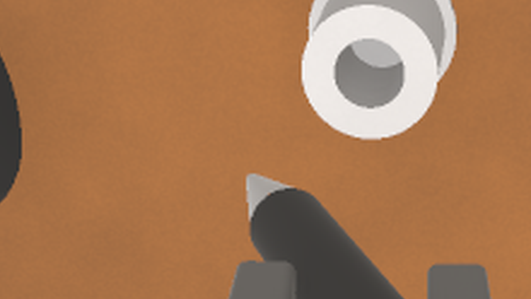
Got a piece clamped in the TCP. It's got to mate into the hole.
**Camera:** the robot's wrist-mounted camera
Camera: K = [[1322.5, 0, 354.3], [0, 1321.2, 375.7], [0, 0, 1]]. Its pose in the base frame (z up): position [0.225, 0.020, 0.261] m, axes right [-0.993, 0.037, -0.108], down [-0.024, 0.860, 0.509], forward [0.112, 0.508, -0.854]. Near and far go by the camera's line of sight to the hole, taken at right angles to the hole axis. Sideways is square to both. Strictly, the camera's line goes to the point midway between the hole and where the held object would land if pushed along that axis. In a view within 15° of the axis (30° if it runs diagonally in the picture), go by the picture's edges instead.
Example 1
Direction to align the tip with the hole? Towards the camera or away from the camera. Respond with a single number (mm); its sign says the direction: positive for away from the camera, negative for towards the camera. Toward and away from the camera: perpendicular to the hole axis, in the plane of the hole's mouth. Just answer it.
-16.8
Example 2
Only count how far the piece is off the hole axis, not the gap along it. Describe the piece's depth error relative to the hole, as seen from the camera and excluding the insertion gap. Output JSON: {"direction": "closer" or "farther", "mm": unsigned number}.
{"direction": "farther", "mm": 16.8}
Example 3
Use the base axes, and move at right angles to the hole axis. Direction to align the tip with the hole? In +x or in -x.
-x
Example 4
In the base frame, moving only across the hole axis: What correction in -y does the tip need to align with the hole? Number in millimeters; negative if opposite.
+11.1
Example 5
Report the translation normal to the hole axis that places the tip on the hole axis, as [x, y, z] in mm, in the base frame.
[-16.8, -11.1, 0.0]
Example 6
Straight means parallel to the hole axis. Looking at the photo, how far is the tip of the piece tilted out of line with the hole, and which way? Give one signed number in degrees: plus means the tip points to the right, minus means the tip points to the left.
-20°
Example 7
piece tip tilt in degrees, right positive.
-20
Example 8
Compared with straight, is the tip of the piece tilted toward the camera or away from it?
The tip is tilted 13° away from the camera.
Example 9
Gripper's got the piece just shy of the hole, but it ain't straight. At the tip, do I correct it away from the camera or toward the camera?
Toward
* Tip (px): (252, 179)
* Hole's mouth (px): (369, 73)
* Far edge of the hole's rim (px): (356, 105)
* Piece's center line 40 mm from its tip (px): (321, 269)
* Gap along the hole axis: 17.9 mm
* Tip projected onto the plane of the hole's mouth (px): (271, 138)
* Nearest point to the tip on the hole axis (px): (357, 111)
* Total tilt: 24°
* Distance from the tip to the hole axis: 20.1 mm
